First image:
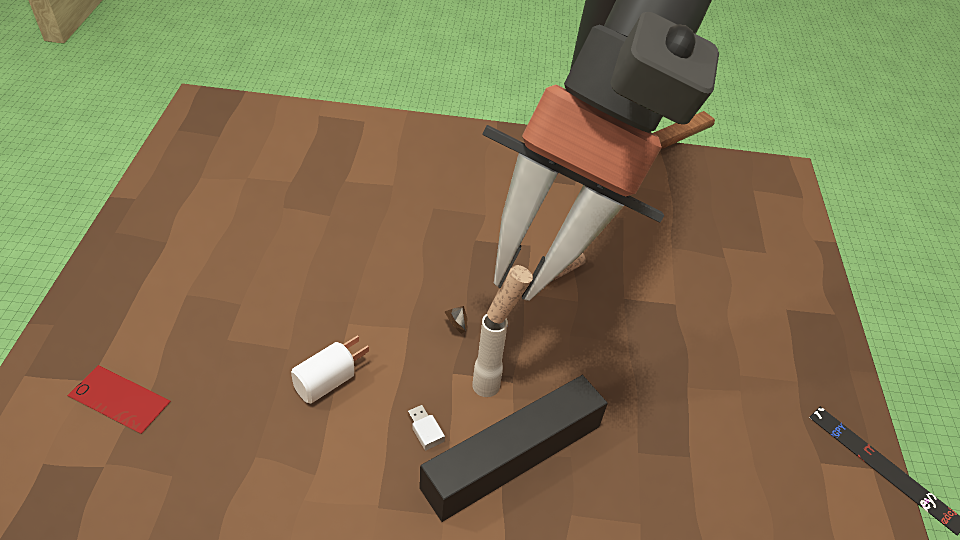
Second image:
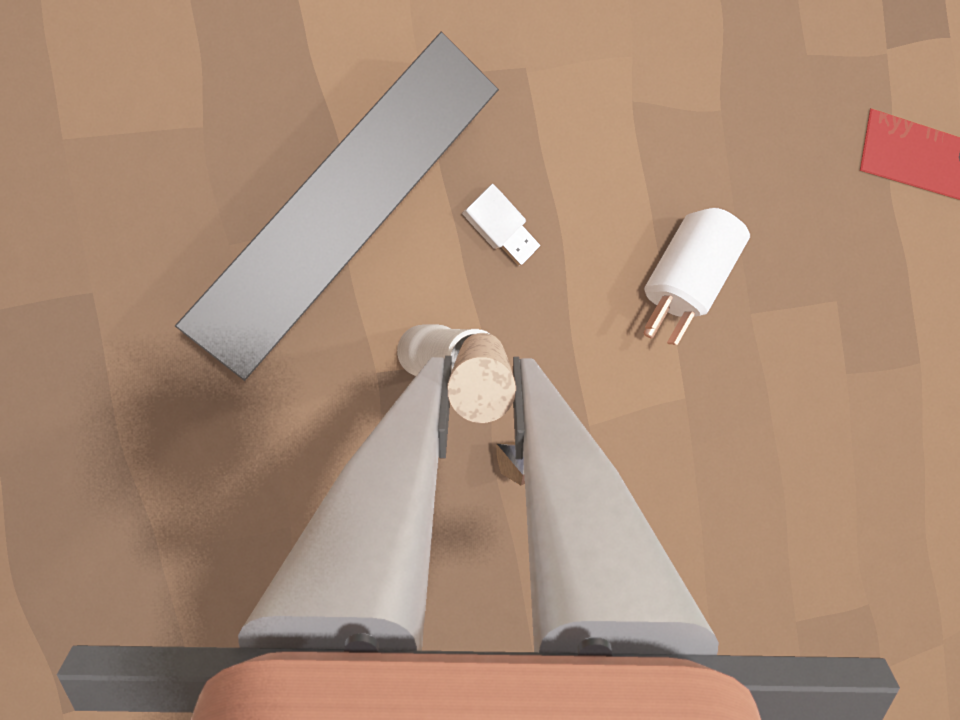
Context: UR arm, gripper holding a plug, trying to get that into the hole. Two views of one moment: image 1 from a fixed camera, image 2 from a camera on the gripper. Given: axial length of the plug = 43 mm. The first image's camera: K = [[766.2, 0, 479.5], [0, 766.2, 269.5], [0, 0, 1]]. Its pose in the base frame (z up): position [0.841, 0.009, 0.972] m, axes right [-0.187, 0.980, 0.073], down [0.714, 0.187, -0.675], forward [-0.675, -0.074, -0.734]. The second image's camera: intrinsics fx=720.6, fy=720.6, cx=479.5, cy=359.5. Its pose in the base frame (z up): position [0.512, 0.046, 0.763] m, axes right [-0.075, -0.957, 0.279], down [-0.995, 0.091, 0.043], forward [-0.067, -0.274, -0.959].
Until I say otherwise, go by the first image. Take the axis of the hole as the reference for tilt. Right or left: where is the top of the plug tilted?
right
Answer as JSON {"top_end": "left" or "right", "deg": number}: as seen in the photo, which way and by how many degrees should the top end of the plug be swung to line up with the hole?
{"top_end": "left", "deg": 17.5}
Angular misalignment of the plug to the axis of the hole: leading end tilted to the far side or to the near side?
near side
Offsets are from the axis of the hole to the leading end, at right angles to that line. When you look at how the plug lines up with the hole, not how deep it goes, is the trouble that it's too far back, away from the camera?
No
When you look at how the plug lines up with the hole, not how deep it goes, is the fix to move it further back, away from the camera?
Yes
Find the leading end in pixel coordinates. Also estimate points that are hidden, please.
(495, 316)
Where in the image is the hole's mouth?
(495, 321)
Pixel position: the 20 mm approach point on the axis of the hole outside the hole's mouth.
(497, 303)
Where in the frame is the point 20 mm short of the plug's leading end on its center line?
(507, 297)
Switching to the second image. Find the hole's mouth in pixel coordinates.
(475, 358)
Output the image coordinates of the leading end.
(482, 354)
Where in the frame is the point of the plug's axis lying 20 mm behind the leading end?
(482, 368)
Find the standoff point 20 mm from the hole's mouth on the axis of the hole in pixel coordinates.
(494, 361)
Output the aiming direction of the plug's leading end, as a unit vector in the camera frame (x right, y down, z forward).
[0.01, -0.21, 0.98]
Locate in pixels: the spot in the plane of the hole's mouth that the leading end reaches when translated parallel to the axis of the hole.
(474, 353)
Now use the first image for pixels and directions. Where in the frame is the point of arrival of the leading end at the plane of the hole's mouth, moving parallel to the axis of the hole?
(494, 323)
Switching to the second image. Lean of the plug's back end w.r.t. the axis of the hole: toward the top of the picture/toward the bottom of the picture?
down
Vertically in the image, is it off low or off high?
High
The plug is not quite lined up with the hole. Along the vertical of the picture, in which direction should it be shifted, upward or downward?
Downward
